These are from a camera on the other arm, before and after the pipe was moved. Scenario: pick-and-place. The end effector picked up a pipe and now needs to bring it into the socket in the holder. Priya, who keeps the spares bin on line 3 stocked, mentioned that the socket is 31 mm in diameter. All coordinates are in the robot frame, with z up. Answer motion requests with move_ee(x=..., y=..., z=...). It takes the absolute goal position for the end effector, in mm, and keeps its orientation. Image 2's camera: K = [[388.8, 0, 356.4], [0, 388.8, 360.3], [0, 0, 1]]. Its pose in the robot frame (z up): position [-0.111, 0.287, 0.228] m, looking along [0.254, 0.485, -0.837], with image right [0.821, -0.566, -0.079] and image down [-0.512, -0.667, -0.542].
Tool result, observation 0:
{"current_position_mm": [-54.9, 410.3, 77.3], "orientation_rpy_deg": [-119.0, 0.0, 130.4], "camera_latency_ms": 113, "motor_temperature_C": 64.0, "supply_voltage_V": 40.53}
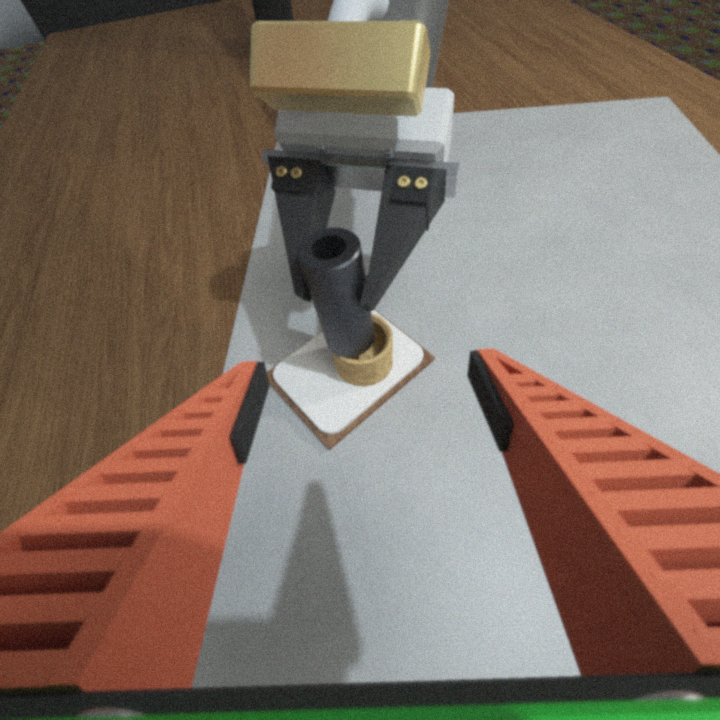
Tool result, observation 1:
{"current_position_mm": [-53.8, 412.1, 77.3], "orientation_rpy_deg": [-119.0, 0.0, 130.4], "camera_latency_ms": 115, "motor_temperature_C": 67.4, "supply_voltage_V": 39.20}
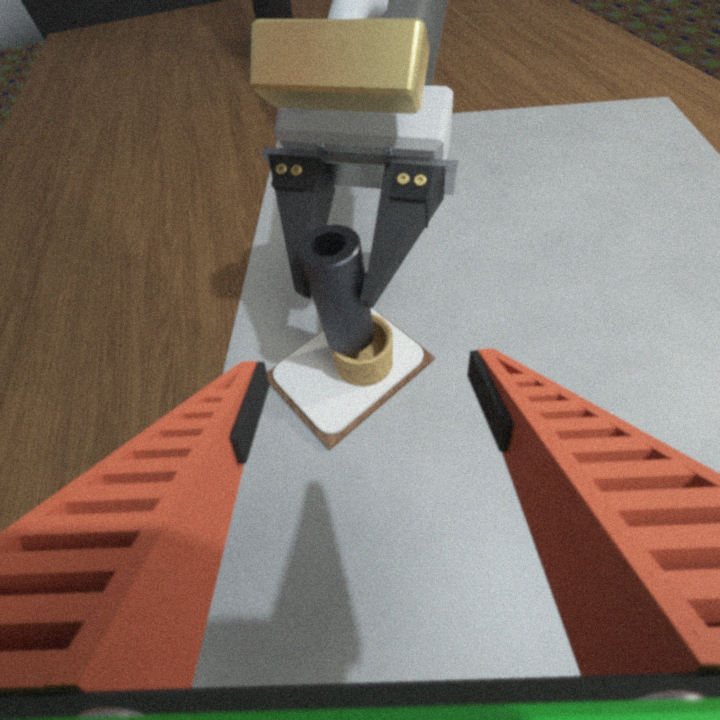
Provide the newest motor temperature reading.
67.4 C

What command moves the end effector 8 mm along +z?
move_ee(x=-53.8, y=412.1, z=85.3)

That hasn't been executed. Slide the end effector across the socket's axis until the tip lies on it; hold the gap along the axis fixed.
move_ee(x=-49.2, y=407.0, z=77.3)
